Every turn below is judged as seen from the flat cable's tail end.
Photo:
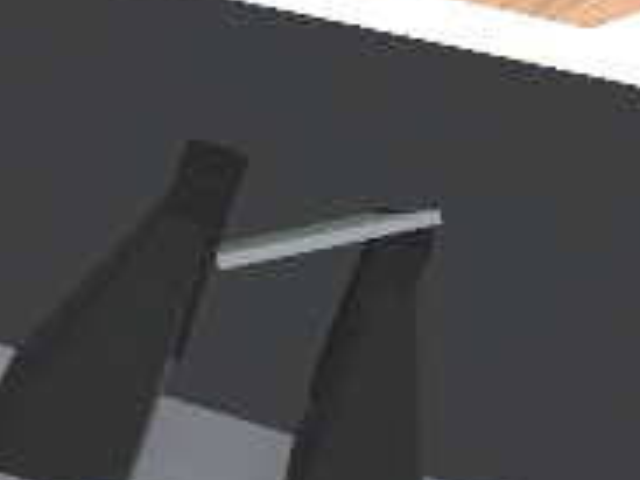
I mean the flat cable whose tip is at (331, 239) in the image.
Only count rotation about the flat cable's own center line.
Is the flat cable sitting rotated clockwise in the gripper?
Yes
